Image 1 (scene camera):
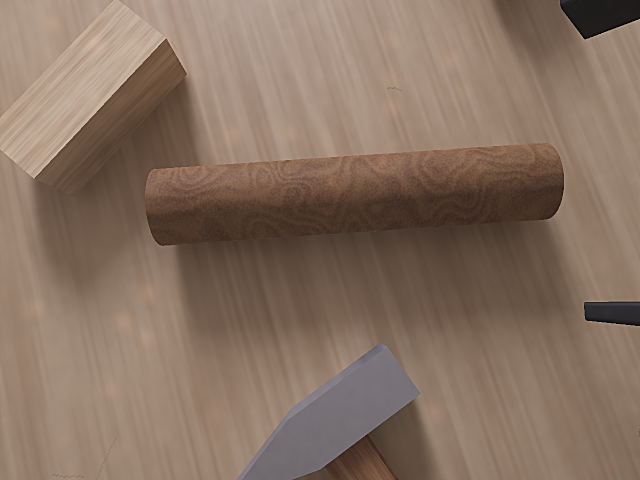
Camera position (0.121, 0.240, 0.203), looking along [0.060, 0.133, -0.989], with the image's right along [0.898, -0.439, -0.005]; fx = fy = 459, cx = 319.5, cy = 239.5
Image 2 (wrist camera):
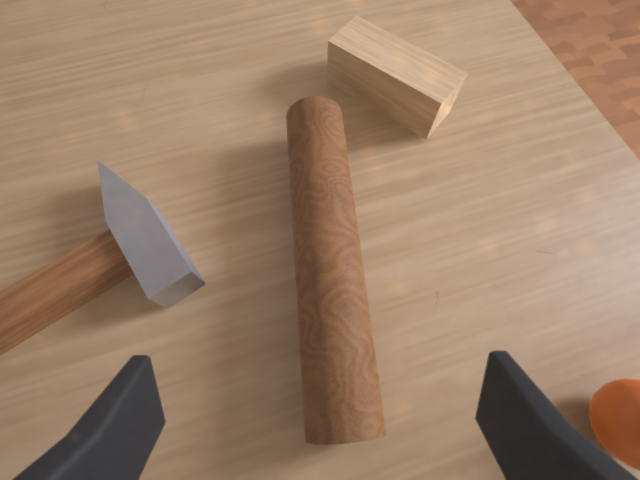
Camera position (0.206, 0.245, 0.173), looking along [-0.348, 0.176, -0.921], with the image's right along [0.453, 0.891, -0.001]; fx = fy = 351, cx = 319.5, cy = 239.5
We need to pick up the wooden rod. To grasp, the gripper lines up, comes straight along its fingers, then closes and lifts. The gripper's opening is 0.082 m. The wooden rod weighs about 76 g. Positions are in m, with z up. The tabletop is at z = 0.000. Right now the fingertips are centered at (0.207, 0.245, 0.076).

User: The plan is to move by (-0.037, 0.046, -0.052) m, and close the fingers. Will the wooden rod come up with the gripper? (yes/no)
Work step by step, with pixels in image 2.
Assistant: Open fingertips: (283, 260) and (465, 258)
Their height above the table: 0.024 m
Way in: clear.
The fingers overlap it by 0.022 m from their tips.
Width at the pads: 0.031 m
Once gripped, the pads press on it about 10° from head-on.
Weight: about 76 g
Center of mass: (327, 247)
The pads can hold that.
Answer: yes

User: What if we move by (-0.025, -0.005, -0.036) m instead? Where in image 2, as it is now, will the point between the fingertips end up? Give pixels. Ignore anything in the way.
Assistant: (278, 329)
